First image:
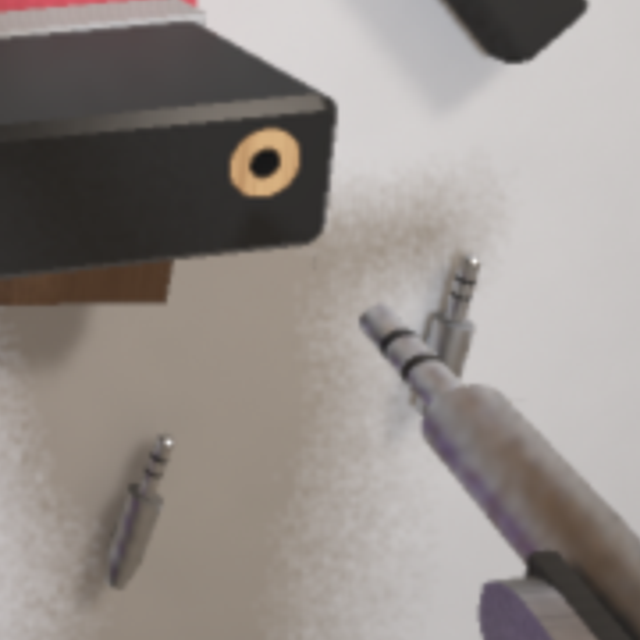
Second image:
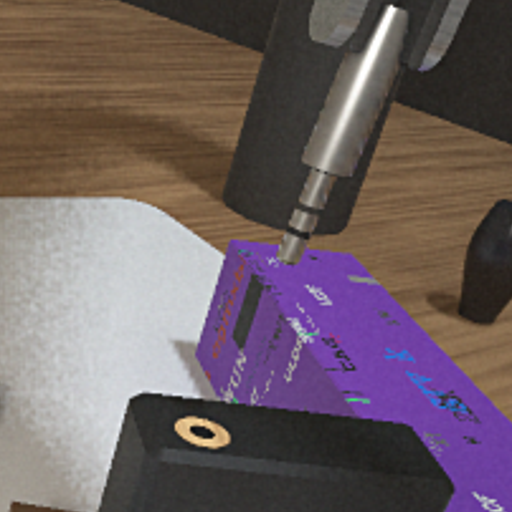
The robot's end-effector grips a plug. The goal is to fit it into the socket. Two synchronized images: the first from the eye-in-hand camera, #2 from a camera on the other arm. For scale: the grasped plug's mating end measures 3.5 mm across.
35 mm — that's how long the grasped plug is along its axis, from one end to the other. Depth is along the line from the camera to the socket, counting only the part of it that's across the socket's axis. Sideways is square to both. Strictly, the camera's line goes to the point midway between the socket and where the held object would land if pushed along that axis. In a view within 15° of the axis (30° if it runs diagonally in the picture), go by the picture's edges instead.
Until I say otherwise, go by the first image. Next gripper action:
Swing the plug's rear end 7° up in the image and 2° away from the camera, pivoting on its tip. Shift the plug 5.6 mm up in the image and 2.1 mm away from the camera. Then push it straight in.
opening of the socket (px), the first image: [265, 163]
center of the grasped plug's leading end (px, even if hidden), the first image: [374, 316]
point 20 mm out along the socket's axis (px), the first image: [375, 242]
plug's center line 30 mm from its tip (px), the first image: [607, 581]
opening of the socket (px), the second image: [202, 432]
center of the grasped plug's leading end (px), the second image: [286, 262]
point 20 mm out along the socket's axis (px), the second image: [239, 316]
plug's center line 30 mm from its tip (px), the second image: [376, 50]
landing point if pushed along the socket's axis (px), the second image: [230, 426]
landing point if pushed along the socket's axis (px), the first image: [220, 190]
